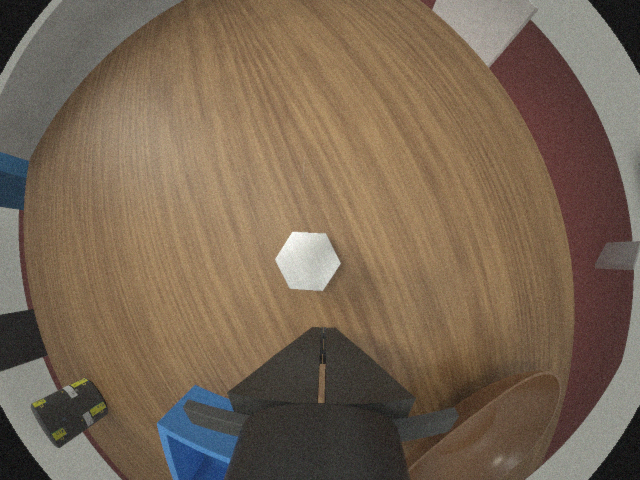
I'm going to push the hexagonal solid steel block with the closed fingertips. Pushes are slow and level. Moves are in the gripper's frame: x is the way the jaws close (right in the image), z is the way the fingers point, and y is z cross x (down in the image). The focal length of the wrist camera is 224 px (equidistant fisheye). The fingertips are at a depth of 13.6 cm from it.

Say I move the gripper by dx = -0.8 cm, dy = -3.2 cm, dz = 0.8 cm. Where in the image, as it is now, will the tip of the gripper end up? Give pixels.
(312, 280)

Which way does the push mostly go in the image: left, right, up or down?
up

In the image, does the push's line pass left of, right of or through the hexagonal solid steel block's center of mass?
Through it

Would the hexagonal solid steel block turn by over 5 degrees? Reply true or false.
false
